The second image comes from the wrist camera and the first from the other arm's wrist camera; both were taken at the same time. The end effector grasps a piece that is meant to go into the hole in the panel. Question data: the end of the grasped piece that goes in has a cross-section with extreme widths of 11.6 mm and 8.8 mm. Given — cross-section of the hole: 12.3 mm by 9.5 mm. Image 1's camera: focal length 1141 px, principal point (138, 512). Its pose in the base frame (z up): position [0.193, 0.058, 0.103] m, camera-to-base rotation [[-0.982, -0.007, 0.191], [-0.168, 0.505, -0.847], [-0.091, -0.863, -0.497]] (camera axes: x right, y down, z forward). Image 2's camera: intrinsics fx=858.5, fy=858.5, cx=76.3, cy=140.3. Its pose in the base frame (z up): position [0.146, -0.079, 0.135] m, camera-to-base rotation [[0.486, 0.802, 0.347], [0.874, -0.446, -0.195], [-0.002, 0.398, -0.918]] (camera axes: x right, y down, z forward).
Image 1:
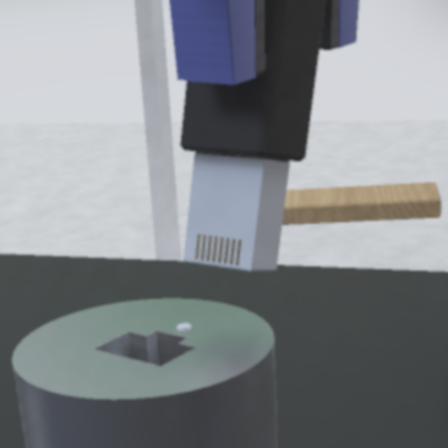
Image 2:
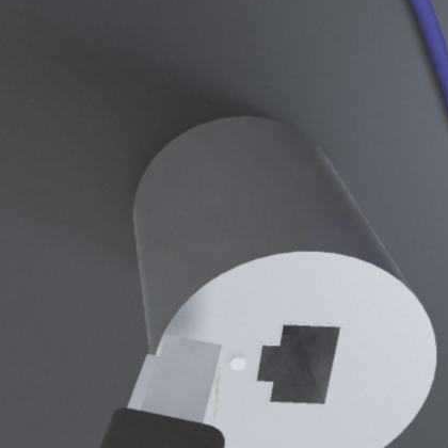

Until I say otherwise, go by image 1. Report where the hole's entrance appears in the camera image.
(144, 348)
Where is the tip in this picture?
(229, 266)
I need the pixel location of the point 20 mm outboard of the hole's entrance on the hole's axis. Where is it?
(130, 204)
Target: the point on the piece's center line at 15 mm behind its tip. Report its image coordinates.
(242, 156)
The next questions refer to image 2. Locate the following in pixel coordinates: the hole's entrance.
(304, 364)
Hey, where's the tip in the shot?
(191, 378)
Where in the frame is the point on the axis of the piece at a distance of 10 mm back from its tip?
(175, 435)
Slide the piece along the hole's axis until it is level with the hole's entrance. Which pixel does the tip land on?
(184, 340)
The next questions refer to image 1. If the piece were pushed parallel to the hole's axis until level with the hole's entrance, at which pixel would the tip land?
(232, 316)
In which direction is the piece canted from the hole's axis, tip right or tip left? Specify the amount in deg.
10° left
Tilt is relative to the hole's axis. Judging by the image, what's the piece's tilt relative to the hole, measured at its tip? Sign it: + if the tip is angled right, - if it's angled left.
-10°
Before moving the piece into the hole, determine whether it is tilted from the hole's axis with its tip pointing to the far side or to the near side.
Near side
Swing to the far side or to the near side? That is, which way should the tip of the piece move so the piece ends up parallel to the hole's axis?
Far side
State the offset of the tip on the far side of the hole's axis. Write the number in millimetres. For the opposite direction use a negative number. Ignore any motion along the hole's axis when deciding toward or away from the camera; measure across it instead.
10.0
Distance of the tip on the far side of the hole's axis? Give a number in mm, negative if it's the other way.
10.0
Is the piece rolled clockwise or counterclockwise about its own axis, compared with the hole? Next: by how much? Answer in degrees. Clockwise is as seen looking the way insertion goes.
3° counterclockwise
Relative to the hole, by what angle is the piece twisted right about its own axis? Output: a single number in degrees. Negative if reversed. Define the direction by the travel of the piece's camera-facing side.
3
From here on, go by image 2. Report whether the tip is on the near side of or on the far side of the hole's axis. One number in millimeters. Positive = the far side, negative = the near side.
-8.4
